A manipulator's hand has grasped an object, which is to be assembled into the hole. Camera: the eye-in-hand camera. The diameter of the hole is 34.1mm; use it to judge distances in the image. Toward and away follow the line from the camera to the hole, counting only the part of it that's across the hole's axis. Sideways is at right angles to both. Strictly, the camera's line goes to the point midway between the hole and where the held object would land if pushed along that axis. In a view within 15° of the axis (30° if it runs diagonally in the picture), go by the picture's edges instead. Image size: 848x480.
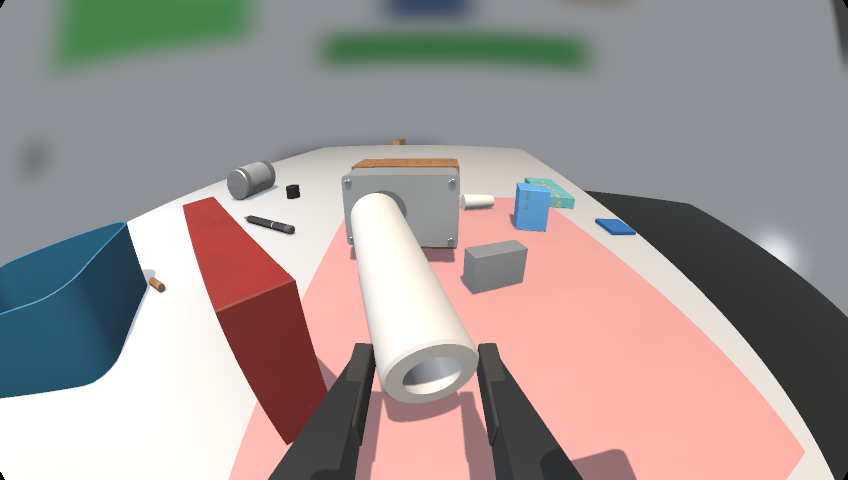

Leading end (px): (375, 216)
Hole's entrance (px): (384, 211)
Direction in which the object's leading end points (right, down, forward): [-0.27, -0.46, 0.84]
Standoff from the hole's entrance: 29.6 mm
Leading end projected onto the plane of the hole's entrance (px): (383, 204)
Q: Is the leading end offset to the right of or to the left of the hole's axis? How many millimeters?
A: 3.8 mm left
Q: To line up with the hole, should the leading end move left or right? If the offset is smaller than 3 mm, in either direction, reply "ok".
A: Right
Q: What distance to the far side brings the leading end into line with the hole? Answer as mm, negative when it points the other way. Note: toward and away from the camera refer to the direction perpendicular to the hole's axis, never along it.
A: 4.9
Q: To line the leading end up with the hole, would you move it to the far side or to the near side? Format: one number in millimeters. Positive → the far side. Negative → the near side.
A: 4.9
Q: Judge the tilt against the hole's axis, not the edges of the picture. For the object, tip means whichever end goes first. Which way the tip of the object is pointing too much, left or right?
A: It points too much to the left.
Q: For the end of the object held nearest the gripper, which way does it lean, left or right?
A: right
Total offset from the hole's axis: 6.2 mm
